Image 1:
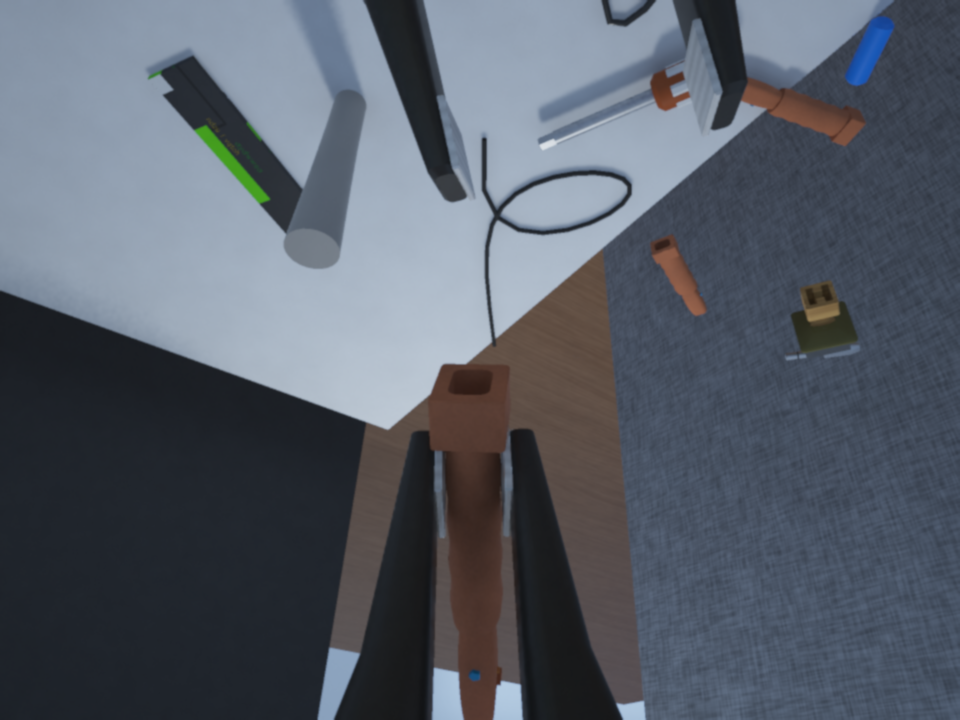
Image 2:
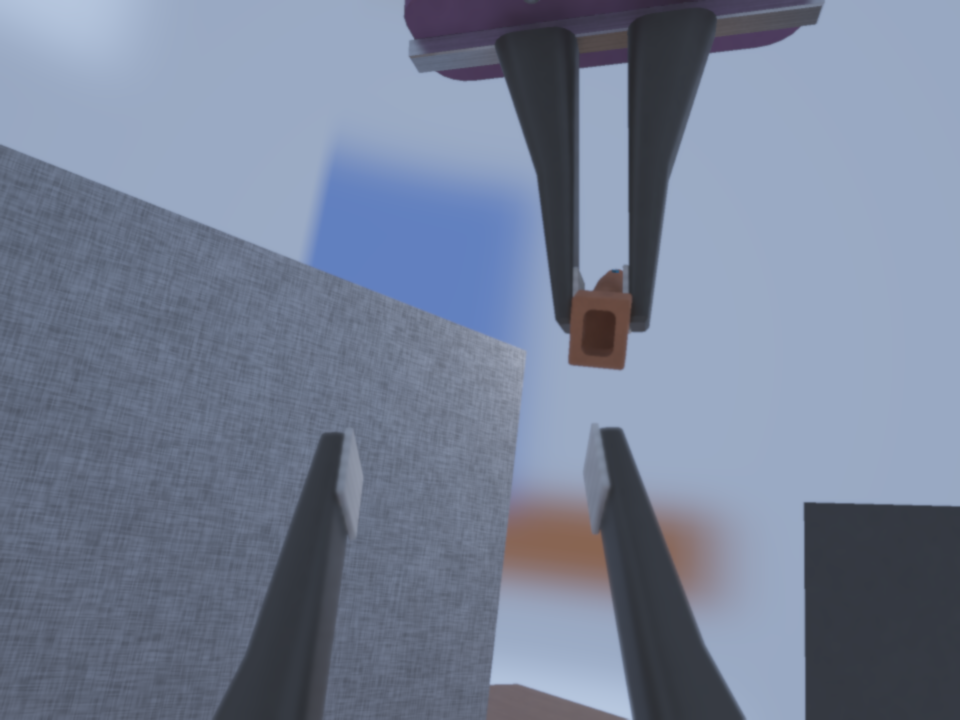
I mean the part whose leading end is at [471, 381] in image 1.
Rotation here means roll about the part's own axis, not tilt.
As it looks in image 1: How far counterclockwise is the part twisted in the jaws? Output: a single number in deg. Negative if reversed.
-6.6

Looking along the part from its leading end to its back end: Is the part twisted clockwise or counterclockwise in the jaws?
Clockwise

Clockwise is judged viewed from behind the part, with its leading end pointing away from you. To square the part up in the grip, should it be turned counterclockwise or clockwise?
Clockwise
